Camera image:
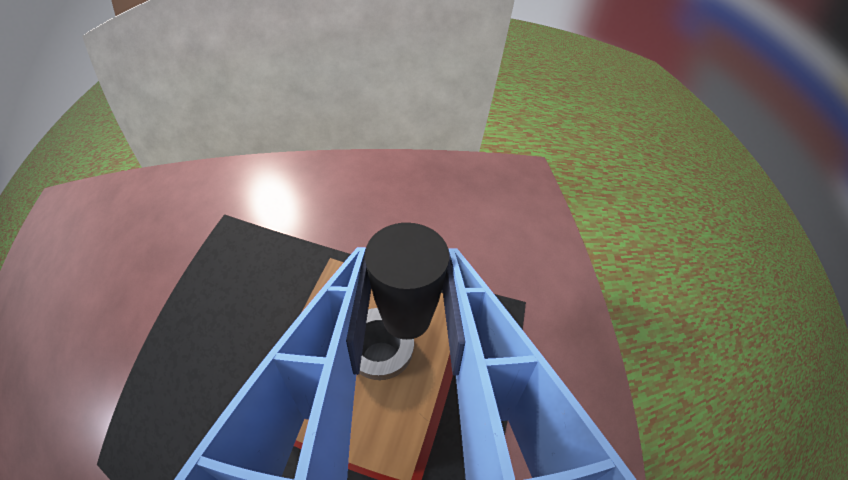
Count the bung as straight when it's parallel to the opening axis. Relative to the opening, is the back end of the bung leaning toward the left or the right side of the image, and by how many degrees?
Toward the left side, 1.6 degrees

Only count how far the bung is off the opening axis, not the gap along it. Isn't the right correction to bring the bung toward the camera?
No

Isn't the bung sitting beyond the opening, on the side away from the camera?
No

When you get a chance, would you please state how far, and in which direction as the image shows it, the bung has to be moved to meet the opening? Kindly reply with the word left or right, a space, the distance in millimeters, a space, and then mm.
left 13 mm

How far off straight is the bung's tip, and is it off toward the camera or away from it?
4.8°, toward the camera

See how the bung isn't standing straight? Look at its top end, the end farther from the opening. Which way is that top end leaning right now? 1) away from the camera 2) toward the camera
1
